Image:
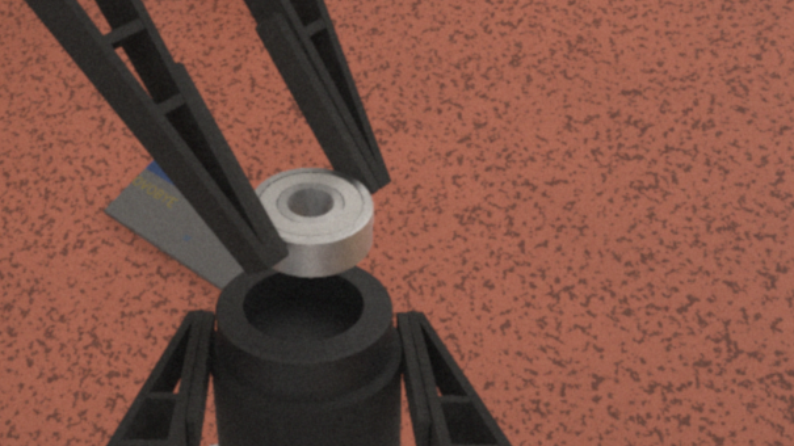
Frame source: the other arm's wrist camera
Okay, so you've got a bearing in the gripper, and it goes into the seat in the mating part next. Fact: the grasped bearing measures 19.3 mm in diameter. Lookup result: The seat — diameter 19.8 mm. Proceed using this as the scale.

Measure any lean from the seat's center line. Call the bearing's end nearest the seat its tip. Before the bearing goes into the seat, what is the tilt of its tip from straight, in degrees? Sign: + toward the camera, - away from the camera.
-7°
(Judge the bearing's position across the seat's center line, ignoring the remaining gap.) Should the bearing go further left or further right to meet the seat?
left
